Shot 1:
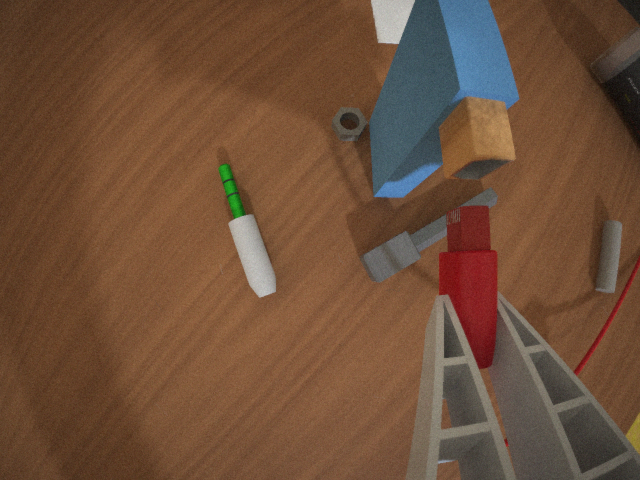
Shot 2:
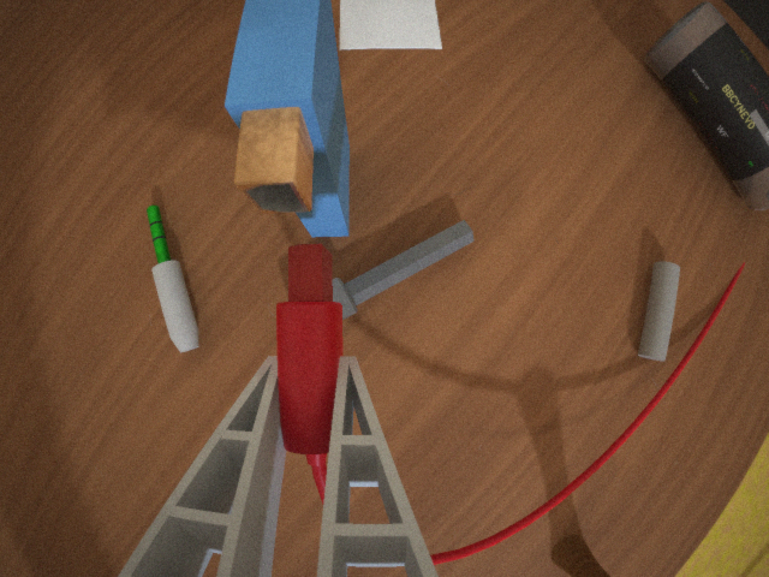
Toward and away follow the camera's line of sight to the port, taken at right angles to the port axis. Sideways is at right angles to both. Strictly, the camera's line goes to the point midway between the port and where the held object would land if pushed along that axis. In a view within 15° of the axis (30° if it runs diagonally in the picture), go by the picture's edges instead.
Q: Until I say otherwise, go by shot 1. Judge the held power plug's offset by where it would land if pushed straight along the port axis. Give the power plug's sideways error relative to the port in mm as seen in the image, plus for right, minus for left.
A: -5 mm
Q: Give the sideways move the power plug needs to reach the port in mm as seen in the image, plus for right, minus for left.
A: +5 mm
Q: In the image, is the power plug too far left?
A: Yes
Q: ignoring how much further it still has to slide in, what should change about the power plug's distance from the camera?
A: make it closer
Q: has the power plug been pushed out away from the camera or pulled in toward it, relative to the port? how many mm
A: pushed out away from the camera, 18 mm
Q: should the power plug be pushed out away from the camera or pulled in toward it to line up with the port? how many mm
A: pulled in toward the camera, 18 mm
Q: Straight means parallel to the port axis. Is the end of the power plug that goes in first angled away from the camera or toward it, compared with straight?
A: toward
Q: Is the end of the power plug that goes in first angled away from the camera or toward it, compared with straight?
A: toward
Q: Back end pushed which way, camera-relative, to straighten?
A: Toward the camera.
